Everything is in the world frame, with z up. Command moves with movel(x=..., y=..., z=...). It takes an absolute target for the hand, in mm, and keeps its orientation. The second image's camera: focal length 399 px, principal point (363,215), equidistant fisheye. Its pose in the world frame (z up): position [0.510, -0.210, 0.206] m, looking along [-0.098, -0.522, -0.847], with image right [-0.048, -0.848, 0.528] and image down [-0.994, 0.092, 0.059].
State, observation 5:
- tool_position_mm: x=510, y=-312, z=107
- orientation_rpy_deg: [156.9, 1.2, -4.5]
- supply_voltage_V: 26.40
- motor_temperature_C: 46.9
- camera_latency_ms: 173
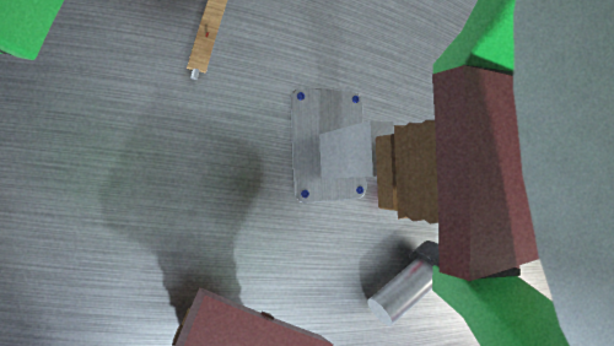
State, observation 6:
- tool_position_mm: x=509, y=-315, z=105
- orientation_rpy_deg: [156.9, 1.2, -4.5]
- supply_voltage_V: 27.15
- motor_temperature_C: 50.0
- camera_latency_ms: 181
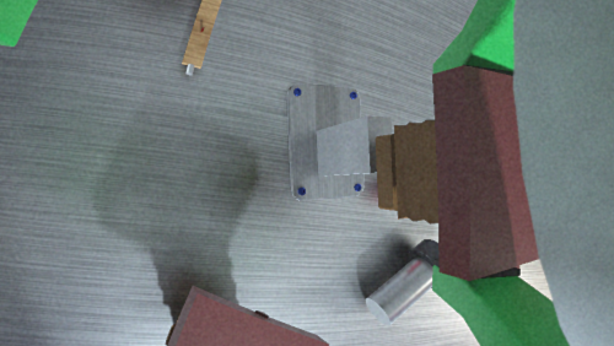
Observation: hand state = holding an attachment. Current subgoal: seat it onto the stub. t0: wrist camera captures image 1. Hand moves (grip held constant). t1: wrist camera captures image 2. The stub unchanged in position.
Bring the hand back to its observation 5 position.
movel(x=510, y=-312, z=107)
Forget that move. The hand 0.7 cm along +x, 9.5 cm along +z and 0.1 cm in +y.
movel(x=516, y=-314, z=200)
